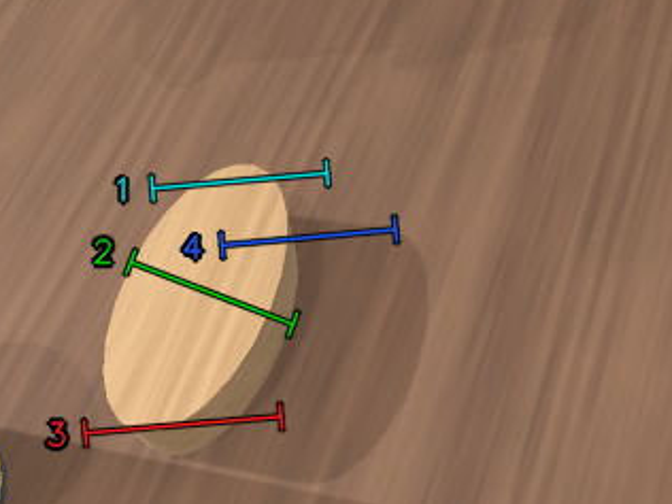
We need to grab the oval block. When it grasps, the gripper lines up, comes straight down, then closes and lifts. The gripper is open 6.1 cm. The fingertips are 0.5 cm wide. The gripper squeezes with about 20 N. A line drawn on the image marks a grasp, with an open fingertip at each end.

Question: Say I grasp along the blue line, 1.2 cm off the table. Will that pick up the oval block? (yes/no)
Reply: no
